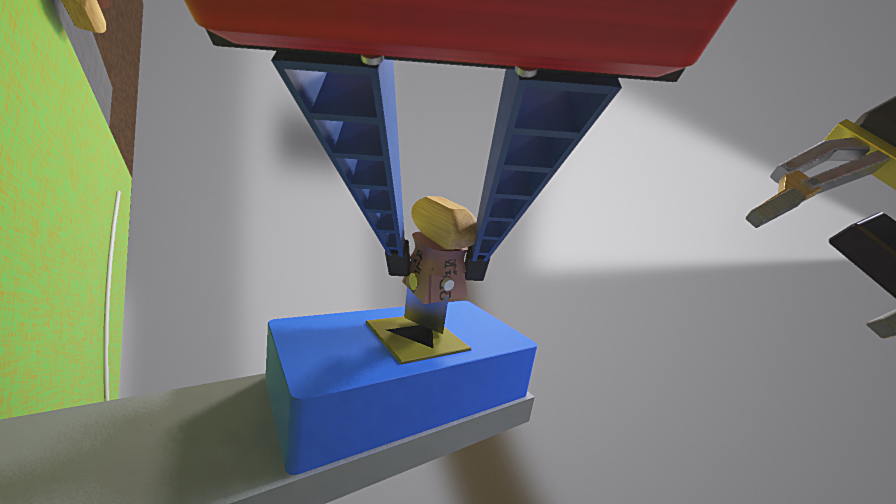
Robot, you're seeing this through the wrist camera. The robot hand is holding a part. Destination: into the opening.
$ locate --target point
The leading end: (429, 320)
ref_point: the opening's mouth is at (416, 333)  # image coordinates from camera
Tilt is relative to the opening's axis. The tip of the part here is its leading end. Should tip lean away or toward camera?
toward

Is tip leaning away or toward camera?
away
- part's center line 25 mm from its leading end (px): (435, 281)
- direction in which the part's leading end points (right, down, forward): [-0.13, 0.93, 0.33]

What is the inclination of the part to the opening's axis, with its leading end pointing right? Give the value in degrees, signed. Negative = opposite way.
1

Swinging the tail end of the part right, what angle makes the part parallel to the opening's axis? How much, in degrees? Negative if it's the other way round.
1

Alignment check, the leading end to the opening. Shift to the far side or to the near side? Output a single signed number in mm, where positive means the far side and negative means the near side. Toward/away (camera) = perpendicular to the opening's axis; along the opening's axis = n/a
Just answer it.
-11.7

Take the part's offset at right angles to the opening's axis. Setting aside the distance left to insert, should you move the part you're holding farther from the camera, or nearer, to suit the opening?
Nearer
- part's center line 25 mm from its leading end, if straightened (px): (436, 279)
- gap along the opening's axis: 2.9 mm
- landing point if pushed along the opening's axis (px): (429, 325)

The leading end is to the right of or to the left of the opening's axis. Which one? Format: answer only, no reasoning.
right

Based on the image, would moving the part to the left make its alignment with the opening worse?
No
